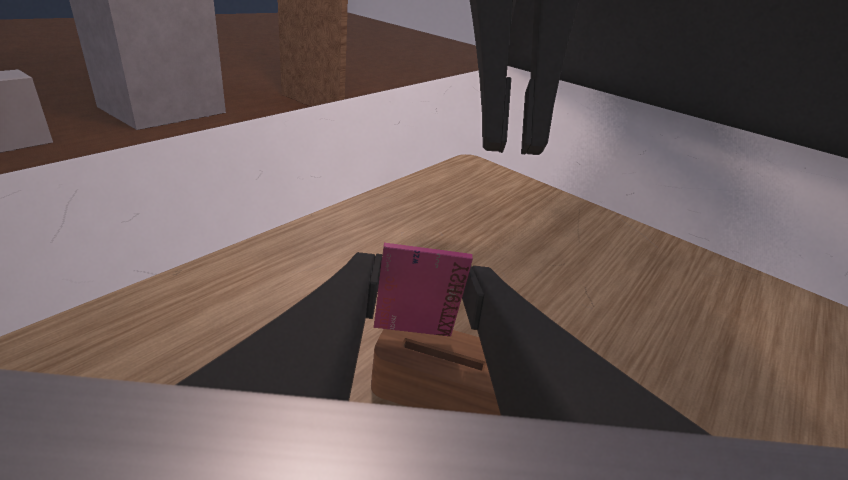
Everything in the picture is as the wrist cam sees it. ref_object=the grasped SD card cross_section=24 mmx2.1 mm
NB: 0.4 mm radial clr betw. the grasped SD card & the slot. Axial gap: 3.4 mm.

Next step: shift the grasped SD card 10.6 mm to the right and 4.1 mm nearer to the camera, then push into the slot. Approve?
No. Tilt the grasped SD card's top 2° to the left and 5° further from the camera, pivoting on its leading end. Turn it 15° clockwise, as seen from its top. Then make that move, and slide it straight in.
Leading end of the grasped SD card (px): (412, 330)
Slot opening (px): (443, 354)
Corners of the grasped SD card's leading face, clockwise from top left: (374, 322), (450, 331), (450, 337), (373, 328)
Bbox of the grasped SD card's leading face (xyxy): [373, 322, 450, 337]
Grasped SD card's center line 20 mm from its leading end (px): (422, 282)
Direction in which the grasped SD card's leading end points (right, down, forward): [-0.15, 0.78, 0.60]
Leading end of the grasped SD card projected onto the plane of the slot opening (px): (411, 338)
